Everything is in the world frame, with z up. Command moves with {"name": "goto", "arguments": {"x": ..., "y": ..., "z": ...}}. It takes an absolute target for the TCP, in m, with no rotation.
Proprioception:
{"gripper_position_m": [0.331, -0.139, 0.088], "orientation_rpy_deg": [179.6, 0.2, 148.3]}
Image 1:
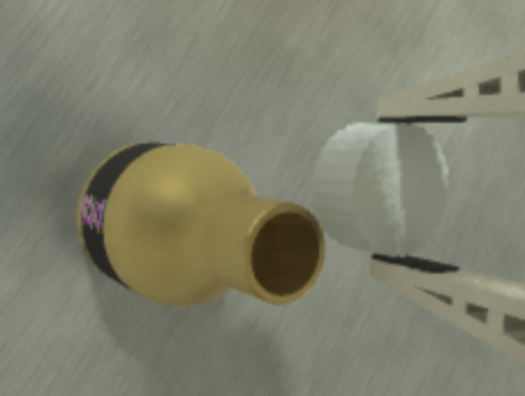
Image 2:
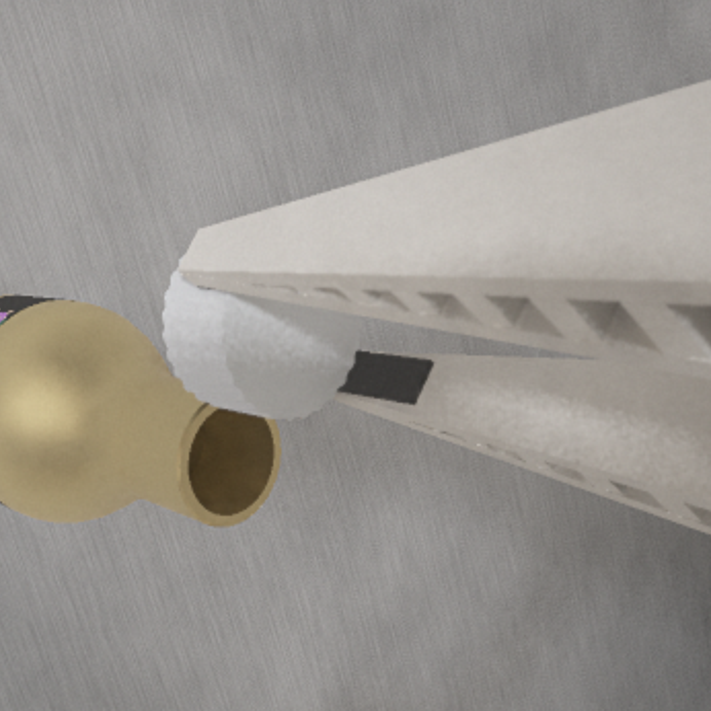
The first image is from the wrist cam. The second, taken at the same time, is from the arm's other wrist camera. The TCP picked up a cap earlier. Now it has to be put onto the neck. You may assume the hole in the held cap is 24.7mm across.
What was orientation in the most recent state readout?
[179.6, 0.2, 148.3]
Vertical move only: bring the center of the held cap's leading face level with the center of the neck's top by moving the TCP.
{"name": "goto", "arguments": {"x": 0.331, "y": -0.139, "z": 0.085}}
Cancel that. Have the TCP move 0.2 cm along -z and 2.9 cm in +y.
{"name": "goto", "arguments": {"x": 0.331, "y": -0.110, "z": 0.086}}
